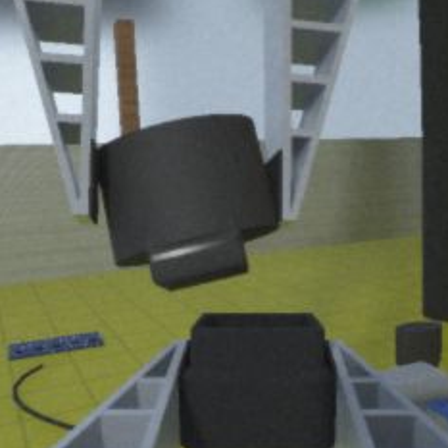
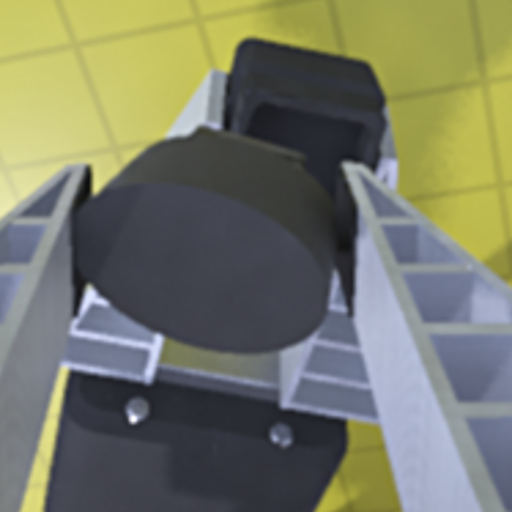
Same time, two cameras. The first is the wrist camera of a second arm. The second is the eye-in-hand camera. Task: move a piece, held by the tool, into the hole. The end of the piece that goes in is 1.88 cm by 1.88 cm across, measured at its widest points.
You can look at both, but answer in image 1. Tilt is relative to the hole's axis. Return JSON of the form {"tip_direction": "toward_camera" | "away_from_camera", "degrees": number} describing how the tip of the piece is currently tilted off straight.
{"tip_direction": "toward_camera", "degrees": 10}

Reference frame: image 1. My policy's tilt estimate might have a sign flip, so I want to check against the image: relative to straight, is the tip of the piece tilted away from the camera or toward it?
The tip is tilted toward the camera.

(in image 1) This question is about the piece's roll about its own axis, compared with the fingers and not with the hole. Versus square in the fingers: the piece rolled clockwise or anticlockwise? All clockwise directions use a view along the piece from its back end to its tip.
clockwise

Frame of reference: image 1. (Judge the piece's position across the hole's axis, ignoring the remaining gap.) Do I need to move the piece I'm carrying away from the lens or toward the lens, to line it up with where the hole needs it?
I need to move it away from the lens.

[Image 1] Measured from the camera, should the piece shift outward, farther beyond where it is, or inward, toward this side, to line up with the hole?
Outward

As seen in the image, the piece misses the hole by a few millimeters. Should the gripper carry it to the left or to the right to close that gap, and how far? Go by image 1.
To the right, 11 mm

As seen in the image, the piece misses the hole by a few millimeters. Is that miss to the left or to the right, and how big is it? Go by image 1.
To the left, 11 mm

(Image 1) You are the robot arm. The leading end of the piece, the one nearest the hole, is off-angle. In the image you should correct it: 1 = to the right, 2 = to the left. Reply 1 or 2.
2

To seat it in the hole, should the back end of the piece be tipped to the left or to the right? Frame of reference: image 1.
right

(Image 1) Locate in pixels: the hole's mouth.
[257, 319]

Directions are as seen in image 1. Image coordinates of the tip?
[205, 278]

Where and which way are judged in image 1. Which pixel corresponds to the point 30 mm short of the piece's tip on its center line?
[175, 144]

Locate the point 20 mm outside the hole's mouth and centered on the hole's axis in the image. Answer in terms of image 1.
[257, 224]

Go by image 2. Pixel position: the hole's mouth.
[300, 167]

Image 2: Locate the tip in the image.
[239, 189]

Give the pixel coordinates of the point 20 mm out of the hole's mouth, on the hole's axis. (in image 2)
[311, 231]

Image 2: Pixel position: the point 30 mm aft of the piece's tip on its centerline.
[197, 264]

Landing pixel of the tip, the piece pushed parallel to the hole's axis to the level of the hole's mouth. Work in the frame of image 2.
[239, 164]

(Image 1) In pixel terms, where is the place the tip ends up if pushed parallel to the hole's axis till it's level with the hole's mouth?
[205, 320]
